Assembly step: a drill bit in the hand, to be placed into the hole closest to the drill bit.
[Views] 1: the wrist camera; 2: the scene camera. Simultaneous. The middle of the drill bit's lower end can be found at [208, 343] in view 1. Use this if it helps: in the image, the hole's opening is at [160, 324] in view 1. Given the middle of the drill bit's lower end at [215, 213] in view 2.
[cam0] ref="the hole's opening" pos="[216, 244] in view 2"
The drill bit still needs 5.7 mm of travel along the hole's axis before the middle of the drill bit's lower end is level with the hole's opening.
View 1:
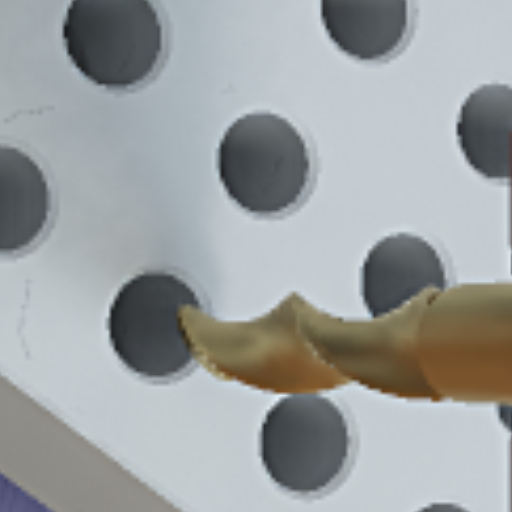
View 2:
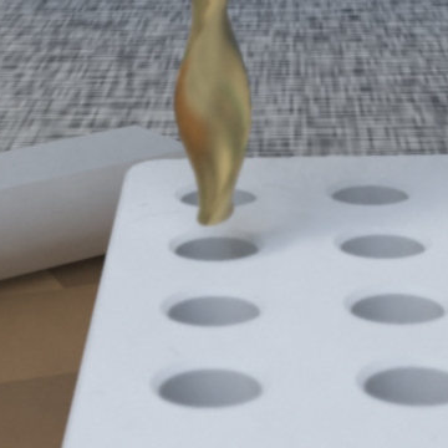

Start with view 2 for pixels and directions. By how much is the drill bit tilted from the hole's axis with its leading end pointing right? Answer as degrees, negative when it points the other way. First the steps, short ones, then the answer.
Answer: Leading end at [215, 213]
20 mm back along its center line: [211, 65]
If it were straight, that would be at [212, 65]
The difference has a component of 1.1 px left
At about 7.83 px/mm, that's 1.1 / 7.83 = 0.1 mm
Its back end leans asin(0.1 / 20) = 0° that way
Answer: 0
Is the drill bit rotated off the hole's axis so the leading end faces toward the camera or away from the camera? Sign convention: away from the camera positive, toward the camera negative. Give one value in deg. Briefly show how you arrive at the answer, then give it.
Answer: If it were straight, the drill bit would be seen about 71° from end-on
It's seen about 71° from end-on
Its back end leans 71 - 71 = 0°
Answer: 0
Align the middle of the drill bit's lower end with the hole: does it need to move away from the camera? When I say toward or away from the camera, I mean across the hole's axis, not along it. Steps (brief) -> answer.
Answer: View 2: leading end at [215, 213], hole at [216, 244]
View 1: leading end at [208, 343], hole at [160, 324]
Let g be the gap along the axis, d the offset away from view 2's camera, and s the offset to the right in view 2
s ≈ 0.0 mm
In view 2 it looks 4.1 mm out along the axis: 0.94 g + 0.34 d = 4.1
In view 1 it looks 5.0 mm out along the axis: 0.41 g - 0.72 d + 0.55 s = 5.0
Solving: g = 5.7 mm, d = -3.7 mm
Answer: Yes
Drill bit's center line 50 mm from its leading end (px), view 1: [462, 343]
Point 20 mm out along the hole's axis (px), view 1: [241, 320]
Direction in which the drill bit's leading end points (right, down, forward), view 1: [-0.45, 0.00, 0.89]
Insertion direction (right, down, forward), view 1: [-0.45, 0.01, 0.89]
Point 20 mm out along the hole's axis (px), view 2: [213, 101]
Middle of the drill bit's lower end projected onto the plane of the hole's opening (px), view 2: [216, 253]
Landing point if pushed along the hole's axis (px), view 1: [185, 344]
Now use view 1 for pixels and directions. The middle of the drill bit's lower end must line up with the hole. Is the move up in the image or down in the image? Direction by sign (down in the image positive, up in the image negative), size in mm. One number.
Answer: -2.2
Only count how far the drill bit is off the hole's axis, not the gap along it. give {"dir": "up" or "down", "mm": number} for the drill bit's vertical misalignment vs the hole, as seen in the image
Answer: {"dir": "down", "mm": 2.2}
